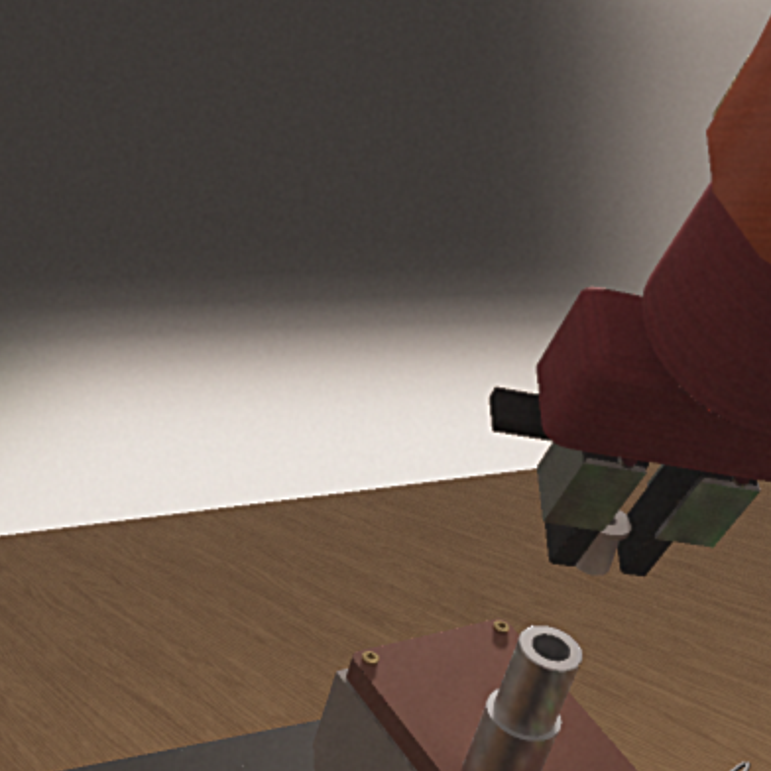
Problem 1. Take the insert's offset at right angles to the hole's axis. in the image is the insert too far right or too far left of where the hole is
too far right

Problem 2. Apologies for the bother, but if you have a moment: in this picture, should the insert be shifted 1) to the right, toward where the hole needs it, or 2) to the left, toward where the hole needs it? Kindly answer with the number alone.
2
